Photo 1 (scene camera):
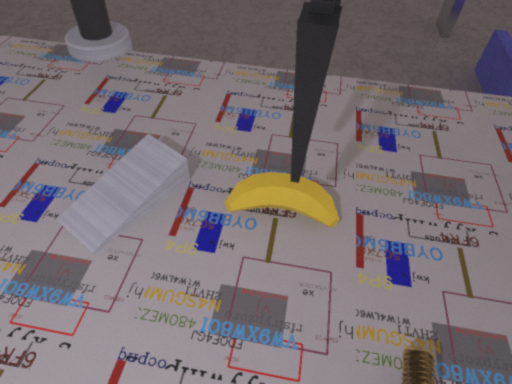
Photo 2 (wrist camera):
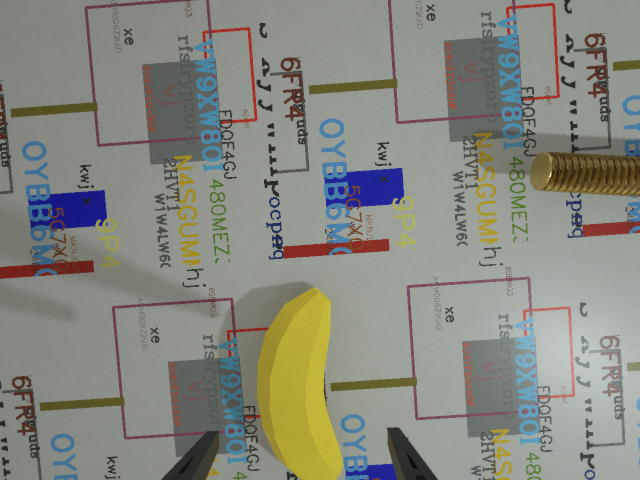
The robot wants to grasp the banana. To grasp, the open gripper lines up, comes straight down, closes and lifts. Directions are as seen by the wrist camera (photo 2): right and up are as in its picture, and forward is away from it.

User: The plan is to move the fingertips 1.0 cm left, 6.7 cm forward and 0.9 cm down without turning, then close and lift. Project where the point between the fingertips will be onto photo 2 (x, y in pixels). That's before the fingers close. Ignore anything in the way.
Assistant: (290, 392)

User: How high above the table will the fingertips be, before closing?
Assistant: 1.3 cm

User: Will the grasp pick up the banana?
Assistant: Yes.
